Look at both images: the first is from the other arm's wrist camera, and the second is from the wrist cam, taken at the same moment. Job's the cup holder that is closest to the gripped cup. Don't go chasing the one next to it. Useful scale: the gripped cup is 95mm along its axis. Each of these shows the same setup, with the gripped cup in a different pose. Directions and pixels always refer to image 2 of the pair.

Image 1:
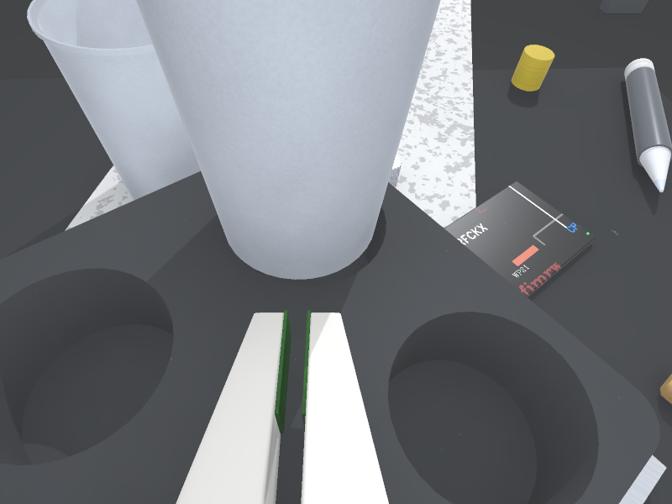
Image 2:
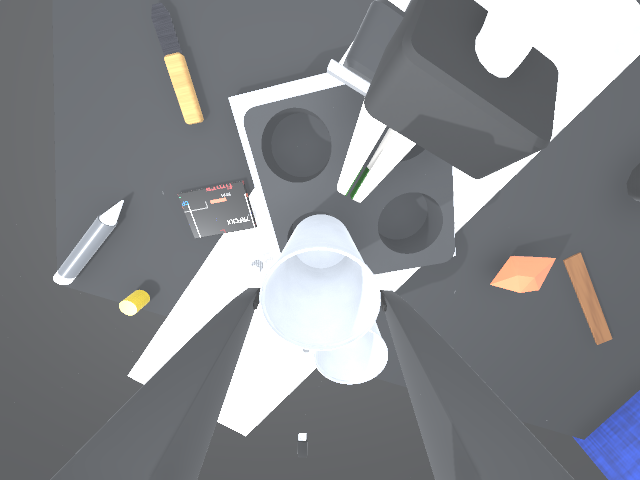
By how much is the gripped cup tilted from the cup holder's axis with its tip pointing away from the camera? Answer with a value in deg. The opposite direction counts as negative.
0
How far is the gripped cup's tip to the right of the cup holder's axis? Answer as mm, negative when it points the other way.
3
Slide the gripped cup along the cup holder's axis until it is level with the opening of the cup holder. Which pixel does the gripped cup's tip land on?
(321, 241)
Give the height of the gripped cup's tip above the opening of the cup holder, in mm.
3

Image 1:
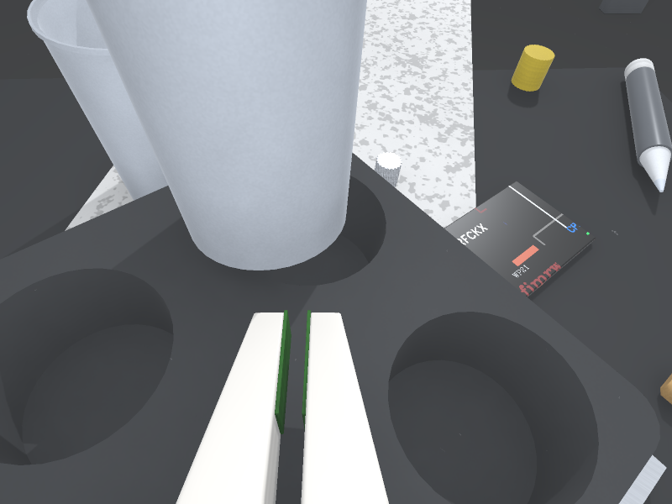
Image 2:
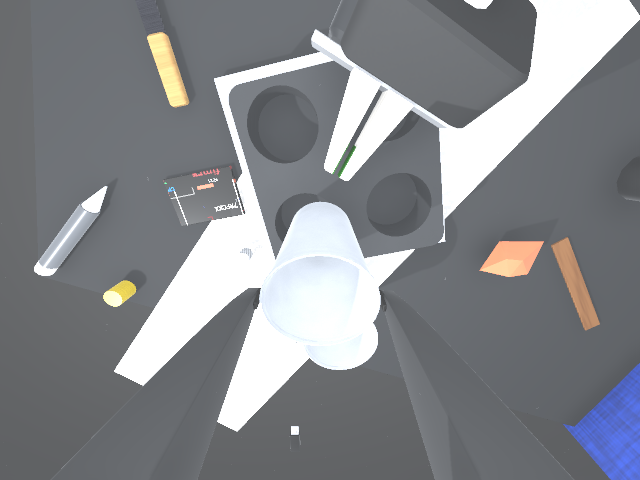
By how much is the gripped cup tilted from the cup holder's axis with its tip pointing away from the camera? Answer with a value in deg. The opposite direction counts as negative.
-9
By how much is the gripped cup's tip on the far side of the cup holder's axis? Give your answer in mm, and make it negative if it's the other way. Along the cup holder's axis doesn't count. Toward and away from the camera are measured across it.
2
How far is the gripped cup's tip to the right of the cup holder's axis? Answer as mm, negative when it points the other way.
13
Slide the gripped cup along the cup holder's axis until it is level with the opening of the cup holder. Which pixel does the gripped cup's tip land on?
(320, 228)
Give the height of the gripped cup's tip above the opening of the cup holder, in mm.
6
